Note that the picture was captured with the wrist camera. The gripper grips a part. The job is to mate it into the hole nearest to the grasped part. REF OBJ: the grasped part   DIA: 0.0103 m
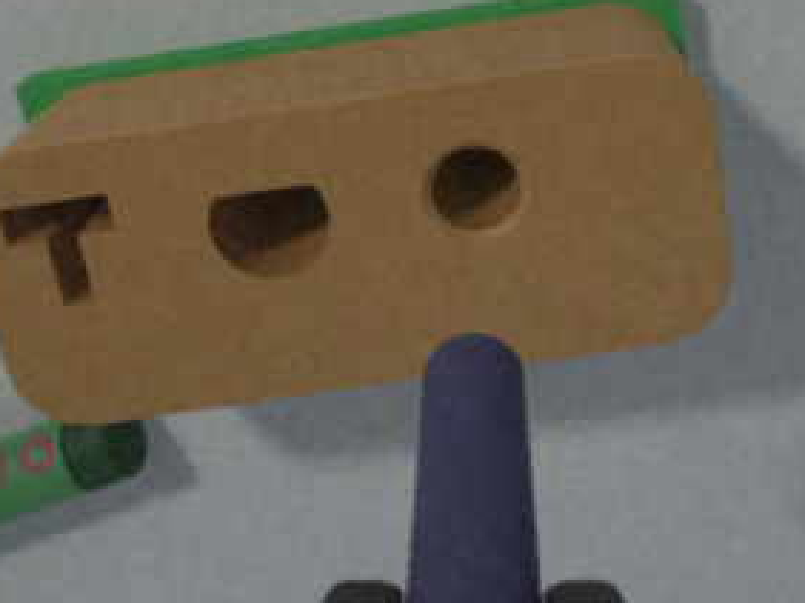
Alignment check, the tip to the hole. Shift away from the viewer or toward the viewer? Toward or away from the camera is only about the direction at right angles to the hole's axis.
Toward
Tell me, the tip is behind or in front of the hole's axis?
Behind
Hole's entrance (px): (475, 192)
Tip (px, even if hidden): (473, 374)
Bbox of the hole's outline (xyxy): [430, 149, 521, 234]
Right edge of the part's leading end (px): (515, 374)
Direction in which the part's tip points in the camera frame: [0.00, -0.29, 0.96]
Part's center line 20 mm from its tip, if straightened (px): (473, 495)
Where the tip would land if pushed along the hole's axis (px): (473, 221)
